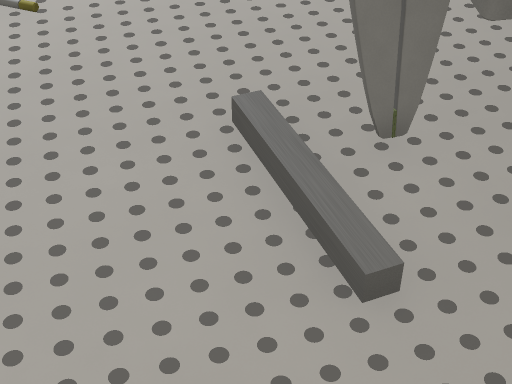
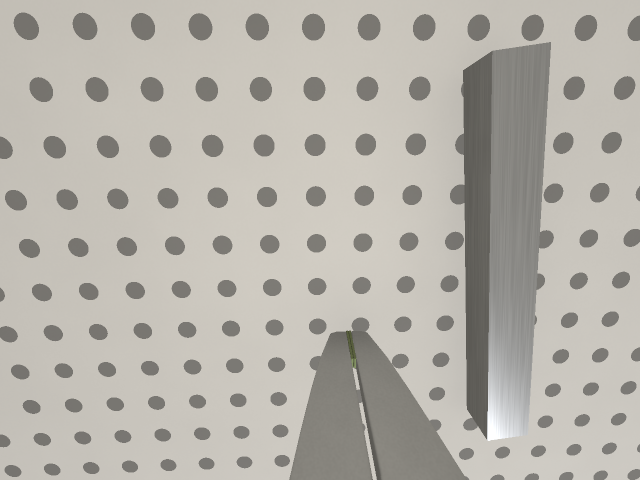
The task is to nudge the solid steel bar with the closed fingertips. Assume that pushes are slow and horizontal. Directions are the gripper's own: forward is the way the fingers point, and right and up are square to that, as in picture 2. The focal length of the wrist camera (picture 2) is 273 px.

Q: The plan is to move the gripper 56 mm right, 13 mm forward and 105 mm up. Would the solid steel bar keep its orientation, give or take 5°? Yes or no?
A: No

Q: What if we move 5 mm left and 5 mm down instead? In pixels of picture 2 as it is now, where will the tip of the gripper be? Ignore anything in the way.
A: (338, 344)
